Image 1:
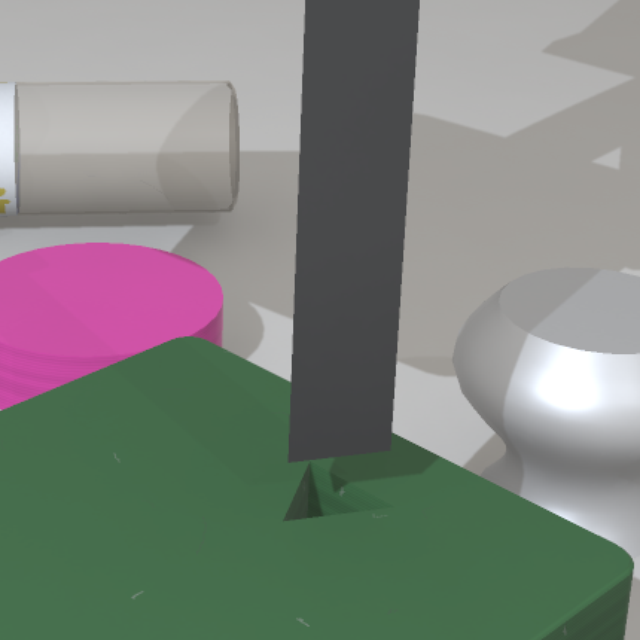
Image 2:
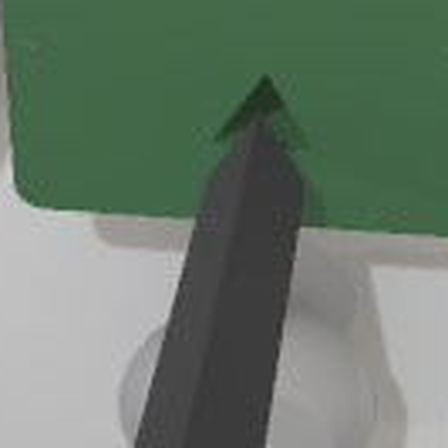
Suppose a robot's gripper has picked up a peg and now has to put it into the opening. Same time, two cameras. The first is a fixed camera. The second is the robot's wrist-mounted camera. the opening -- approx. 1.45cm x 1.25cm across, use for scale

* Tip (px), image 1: (330, 440)
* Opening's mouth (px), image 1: (329, 495)
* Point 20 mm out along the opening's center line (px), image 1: (335, 354)
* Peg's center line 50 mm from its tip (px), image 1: (349, 53)
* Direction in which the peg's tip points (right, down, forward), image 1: [-0.02, 0.93, 0.38]
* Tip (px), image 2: (257, 158)
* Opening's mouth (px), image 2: (263, 123)
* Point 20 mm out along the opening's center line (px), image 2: (242, 218)
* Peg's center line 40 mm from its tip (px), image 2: (205, 394)
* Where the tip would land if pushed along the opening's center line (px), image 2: (265, 123)
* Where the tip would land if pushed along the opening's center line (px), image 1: (327, 495)
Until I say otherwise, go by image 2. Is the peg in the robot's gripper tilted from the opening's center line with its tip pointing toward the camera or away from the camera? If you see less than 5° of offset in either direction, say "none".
none
